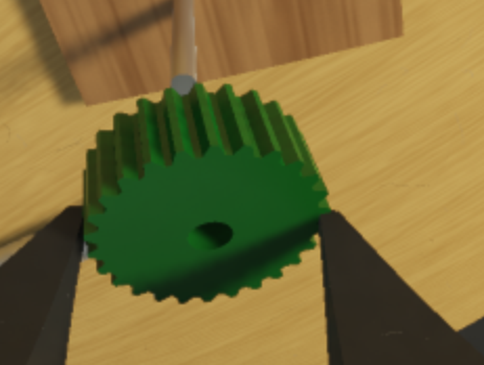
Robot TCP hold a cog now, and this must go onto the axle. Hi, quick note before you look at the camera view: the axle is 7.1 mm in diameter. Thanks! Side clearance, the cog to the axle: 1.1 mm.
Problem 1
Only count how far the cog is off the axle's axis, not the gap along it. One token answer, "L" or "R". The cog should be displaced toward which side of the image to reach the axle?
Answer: L

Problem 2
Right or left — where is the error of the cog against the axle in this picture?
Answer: Right

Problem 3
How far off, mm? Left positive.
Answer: -2 mm

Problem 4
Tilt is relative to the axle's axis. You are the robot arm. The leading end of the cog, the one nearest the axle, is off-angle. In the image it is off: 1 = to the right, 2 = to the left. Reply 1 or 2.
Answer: 2
